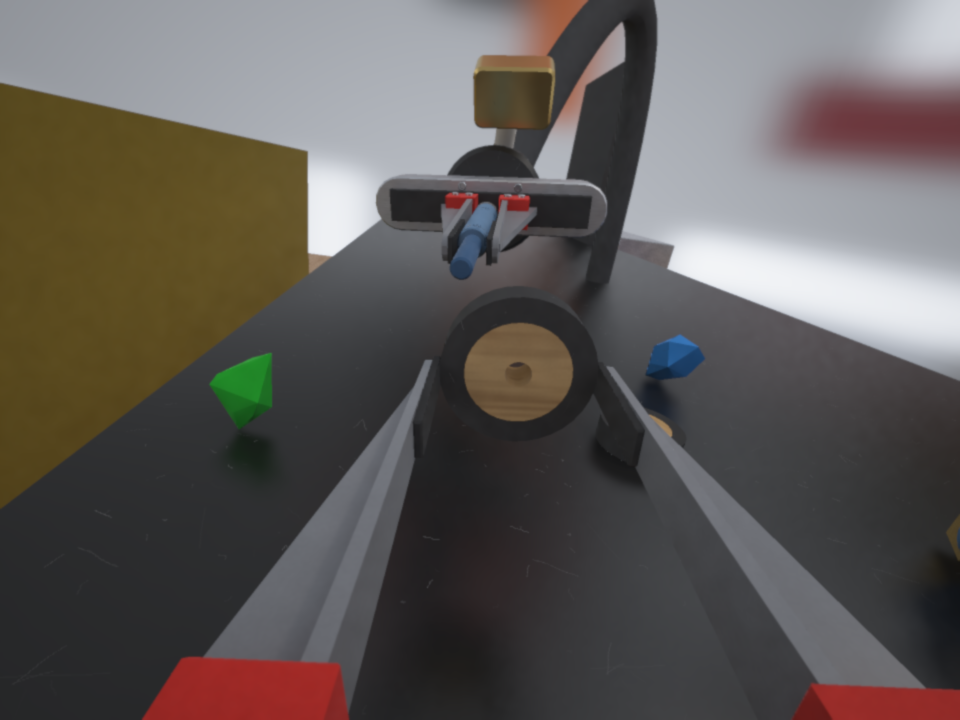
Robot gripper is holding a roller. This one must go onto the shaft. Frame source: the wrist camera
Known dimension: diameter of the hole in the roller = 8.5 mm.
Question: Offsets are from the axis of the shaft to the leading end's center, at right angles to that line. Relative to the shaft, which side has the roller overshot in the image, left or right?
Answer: Right
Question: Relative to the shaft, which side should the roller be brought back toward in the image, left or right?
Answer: Left
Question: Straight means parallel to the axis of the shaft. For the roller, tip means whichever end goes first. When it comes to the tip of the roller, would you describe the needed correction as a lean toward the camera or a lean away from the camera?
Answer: Toward
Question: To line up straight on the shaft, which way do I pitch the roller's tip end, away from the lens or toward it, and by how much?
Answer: Toward the lens, 5°
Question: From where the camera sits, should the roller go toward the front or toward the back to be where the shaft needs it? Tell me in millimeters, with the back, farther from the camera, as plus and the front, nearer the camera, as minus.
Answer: -25.6 mm
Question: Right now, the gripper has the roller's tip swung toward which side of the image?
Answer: Left
